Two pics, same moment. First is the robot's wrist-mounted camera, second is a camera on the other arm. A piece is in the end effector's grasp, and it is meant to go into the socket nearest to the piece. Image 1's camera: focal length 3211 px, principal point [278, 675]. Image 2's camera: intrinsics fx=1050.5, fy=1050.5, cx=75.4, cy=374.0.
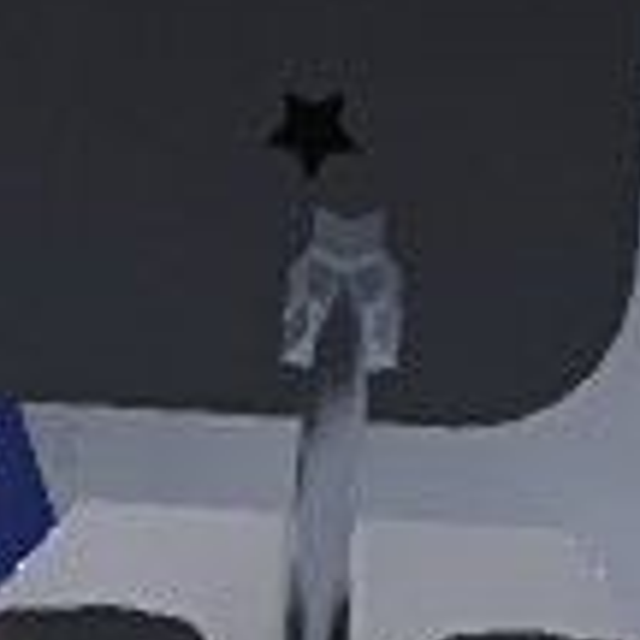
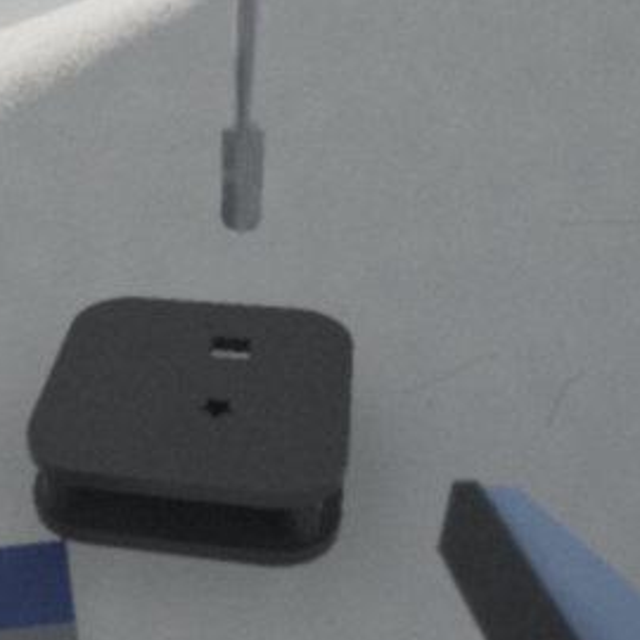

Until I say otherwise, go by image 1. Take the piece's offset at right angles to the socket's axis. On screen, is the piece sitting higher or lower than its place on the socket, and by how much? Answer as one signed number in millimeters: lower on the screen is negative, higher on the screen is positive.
+2 mm
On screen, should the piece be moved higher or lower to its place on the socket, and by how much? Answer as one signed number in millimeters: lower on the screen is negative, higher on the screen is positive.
-2 mm
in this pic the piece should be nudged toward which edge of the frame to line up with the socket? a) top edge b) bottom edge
b
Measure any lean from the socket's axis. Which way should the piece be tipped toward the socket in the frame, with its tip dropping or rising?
dropping
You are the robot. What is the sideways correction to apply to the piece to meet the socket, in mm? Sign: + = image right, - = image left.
-3 mm
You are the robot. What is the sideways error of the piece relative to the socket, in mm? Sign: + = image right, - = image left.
+3 mm
